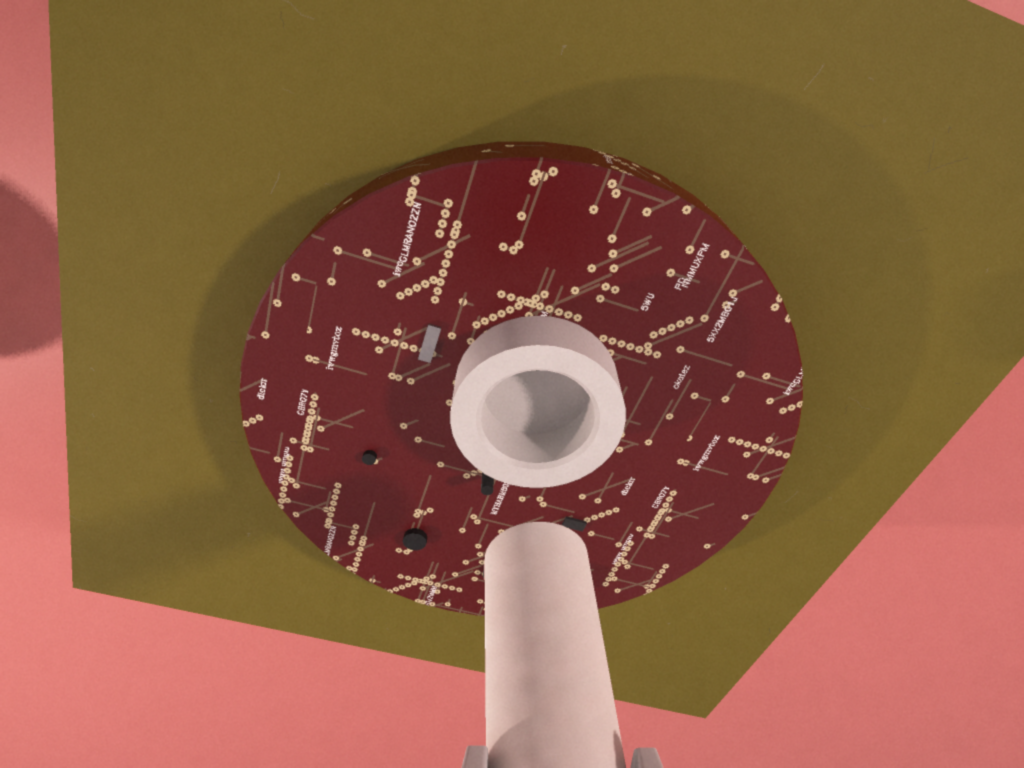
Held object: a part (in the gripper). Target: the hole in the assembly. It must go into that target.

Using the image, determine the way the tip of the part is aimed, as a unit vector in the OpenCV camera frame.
[-0.04, -0.54, 0.84]
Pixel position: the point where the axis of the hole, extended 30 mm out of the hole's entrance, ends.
[542, 510]
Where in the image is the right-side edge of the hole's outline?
[595, 419]
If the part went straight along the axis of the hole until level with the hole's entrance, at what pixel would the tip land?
[533, 491]
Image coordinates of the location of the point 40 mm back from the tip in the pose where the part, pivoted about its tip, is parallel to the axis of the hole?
[541, 734]
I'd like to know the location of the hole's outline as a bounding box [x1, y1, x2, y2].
[480, 372, 595, 465]
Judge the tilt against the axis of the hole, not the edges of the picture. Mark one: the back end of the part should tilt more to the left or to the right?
left
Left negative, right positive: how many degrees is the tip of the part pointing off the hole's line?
-2.7°
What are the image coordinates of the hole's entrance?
[537, 421]
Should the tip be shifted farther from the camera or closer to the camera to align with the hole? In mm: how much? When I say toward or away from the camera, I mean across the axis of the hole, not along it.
closer, 22.0 mm
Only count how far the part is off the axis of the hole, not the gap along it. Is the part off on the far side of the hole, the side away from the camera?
Yes
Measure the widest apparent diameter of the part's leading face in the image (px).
103 px
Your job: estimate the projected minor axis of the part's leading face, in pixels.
71 px
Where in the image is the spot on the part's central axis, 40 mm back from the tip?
[552, 734]
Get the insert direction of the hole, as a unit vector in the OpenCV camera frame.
[0.01, -0.54, 0.84]
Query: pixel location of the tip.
[536, 559]
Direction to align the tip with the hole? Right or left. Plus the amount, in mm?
right, 1.7 mm
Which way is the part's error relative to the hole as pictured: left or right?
Left
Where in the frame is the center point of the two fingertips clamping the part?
[559, 765]
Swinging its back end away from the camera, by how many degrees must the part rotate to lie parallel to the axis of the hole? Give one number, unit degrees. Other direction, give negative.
-0.3
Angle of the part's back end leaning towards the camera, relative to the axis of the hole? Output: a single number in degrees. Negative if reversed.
-0.3
